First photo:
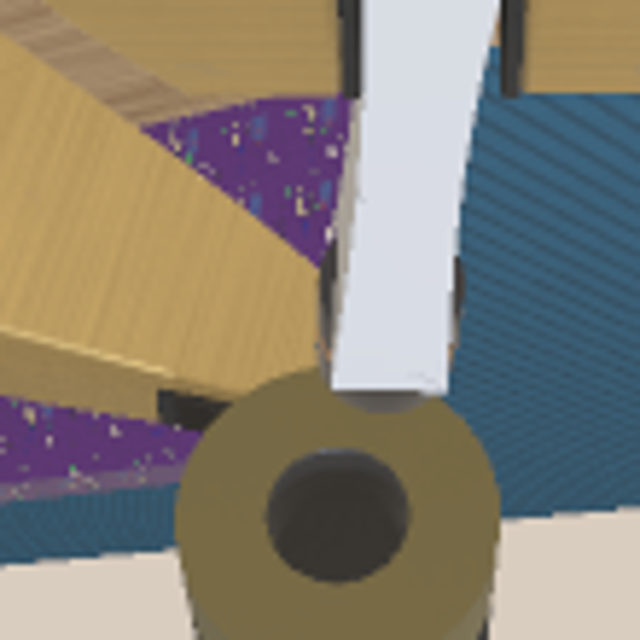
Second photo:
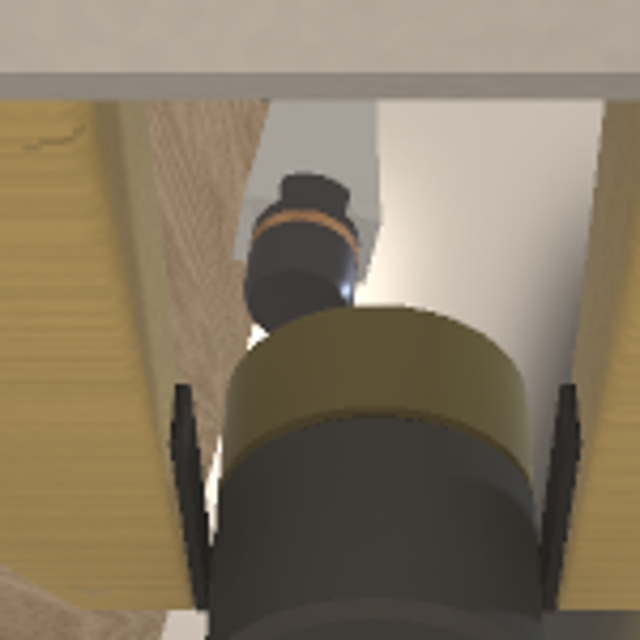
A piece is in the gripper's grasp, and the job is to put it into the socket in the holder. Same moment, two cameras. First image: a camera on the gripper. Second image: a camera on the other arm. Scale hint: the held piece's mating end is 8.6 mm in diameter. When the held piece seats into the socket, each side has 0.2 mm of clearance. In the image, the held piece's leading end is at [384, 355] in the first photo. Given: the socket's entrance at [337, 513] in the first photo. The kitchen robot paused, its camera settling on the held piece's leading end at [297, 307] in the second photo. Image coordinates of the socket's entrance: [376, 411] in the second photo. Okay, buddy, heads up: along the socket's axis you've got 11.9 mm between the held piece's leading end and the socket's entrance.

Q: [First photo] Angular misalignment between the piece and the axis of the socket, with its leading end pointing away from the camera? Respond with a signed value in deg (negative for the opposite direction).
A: 4

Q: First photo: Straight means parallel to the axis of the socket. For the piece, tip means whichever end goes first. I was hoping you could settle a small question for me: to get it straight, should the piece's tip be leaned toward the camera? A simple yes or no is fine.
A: Yes

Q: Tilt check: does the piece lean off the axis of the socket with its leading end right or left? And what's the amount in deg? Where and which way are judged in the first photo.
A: Left, 2°

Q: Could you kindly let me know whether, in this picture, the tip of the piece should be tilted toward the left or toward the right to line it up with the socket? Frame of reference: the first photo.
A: The tip should be tilted toward the right.

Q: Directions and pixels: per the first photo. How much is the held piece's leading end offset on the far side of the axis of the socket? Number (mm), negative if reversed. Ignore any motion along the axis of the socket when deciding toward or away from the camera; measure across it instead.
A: 5.5

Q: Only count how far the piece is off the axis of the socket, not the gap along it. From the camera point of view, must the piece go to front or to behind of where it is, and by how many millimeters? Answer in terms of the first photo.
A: To front, 5.5 mm
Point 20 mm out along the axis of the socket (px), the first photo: [331, 380]
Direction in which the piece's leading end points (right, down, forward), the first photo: [-0.05, 0.53, 0.85]
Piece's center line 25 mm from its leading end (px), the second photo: [322, 110]
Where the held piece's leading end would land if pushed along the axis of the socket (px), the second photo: [291, 427]
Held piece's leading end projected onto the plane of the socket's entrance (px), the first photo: [384, 434]

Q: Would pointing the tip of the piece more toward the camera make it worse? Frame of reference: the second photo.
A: Yes
